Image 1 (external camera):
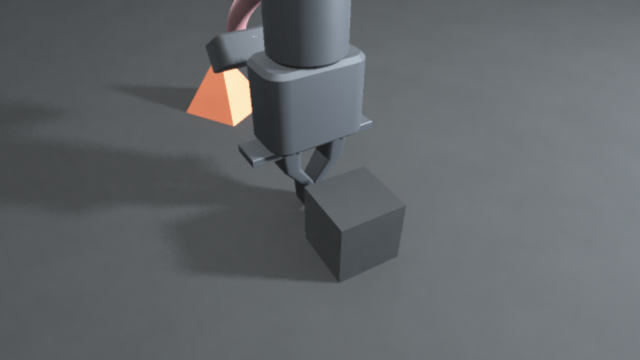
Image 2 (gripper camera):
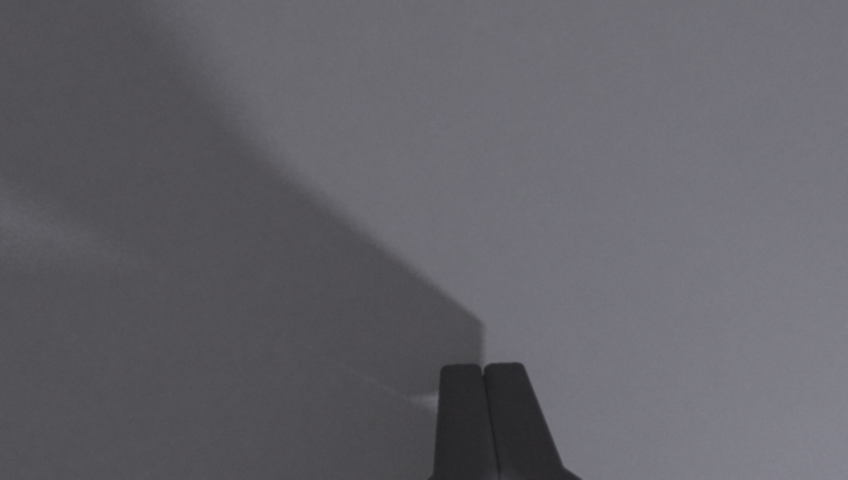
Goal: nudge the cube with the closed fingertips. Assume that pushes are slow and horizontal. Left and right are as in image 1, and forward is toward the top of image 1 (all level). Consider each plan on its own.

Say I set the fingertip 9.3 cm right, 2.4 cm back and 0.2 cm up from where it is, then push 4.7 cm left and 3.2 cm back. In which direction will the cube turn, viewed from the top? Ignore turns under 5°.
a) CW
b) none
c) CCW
a

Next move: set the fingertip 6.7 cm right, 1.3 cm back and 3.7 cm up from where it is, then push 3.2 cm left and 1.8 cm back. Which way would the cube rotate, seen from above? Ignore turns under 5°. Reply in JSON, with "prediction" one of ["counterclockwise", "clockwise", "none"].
{"prediction": "counterclockwise"}

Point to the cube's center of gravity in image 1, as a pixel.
(352, 222)

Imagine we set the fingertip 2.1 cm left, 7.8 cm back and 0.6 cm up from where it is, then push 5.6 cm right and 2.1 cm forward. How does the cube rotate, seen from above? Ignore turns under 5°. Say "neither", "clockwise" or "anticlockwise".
anticlockwise

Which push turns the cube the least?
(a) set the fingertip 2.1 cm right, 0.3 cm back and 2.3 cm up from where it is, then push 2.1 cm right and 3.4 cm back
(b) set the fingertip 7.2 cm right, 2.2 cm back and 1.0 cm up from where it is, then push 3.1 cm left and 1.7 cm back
(b)

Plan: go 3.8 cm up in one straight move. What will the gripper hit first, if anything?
Nothing

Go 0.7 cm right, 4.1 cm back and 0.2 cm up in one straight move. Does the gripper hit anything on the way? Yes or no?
Yes
